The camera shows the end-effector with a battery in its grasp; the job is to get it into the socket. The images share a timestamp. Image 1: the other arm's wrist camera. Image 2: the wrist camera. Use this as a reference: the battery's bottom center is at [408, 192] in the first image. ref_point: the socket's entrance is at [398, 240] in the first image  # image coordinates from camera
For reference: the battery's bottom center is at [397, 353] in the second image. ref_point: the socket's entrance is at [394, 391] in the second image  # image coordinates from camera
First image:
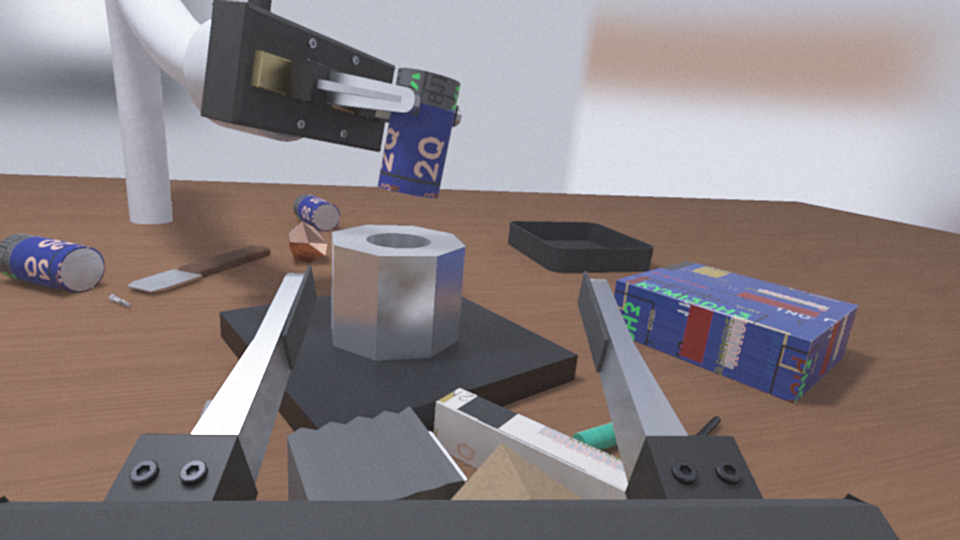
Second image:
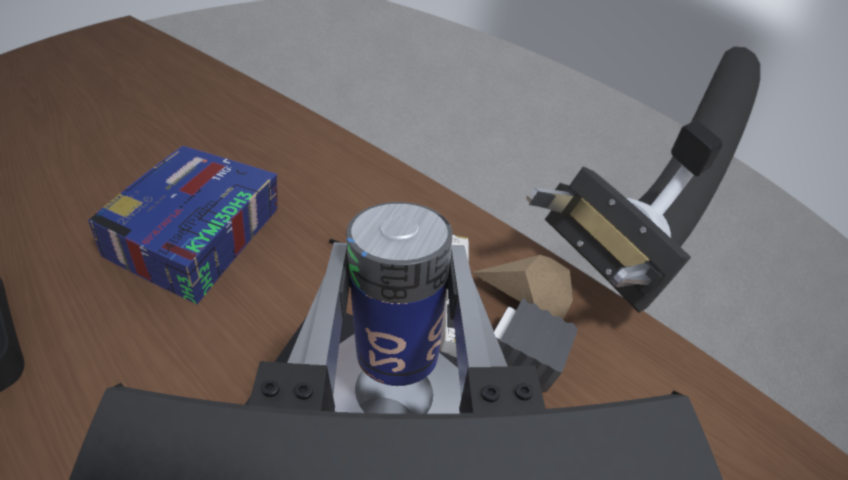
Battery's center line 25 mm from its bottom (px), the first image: [416, 145]
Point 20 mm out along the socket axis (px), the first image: [400, 204]
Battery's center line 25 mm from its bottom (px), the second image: [398, 310]
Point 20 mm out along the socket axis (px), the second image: [401, 368]
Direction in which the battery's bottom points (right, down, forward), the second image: [-0.05, 0.80, 0.60]
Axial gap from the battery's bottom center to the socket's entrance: 26.8 mm
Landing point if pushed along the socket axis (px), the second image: [388, 385]
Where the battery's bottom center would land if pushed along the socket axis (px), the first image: [405, 240]

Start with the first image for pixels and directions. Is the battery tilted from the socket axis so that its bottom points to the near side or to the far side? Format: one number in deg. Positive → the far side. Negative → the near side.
-4

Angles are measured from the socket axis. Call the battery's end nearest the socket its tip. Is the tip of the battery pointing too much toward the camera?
Yes

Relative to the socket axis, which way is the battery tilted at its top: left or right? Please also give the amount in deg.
8° right

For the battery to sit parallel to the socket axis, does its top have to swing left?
Yes

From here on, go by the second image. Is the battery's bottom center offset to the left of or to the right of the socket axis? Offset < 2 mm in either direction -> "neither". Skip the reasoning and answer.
Left

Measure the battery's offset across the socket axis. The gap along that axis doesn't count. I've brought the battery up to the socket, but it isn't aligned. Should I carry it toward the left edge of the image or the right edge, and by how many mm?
The right edge, 3.1 mm
